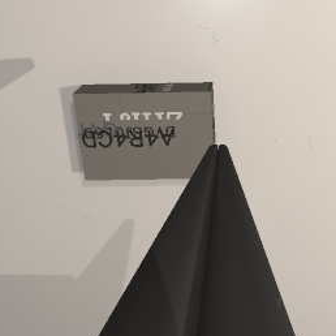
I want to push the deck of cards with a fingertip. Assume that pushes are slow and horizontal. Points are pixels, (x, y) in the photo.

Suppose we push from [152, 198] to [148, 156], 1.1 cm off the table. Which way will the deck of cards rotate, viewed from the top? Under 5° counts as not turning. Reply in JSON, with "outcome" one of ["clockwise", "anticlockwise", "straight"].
{"outcome": "straight"}
